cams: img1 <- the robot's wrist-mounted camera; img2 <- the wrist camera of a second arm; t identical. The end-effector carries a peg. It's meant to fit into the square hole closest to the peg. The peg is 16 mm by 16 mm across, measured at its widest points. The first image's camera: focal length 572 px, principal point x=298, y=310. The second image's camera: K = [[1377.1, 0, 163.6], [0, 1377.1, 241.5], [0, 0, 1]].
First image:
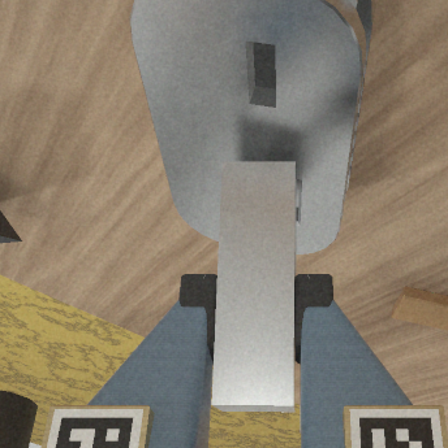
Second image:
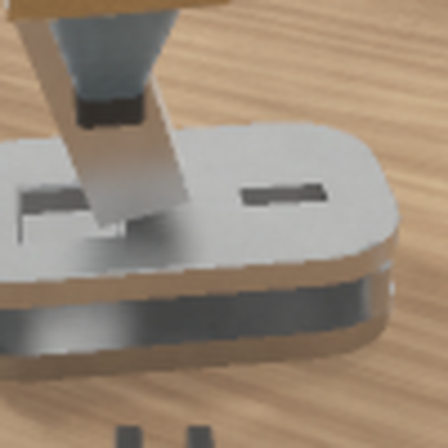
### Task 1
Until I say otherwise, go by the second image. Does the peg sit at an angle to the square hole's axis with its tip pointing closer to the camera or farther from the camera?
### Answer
Farther
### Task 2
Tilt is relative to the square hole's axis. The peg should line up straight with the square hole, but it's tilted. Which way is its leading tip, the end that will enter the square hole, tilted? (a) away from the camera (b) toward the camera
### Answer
a
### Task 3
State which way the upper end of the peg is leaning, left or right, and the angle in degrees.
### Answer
Left, 14 degrees
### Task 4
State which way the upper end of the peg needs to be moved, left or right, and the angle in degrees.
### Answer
Right, 14 degrees
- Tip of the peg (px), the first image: x=261, y=178
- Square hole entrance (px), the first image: x=266, y=198
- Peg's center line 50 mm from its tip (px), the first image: x=256, y=395
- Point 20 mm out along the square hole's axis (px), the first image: x=248, y=262
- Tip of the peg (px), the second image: x=139, y=184
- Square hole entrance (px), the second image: x=69, y=210
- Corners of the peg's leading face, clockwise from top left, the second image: x=89, y=166, x=177, y=140, x=191, y=202, x=99, y=228
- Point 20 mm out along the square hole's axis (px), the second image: x=62, y=106
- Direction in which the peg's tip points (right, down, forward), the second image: [0.25, 0.68, 0.69]
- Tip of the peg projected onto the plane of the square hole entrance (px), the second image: x=139, y=205
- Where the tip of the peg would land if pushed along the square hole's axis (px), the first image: x=265, y=165
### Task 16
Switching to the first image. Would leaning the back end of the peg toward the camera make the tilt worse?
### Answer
No
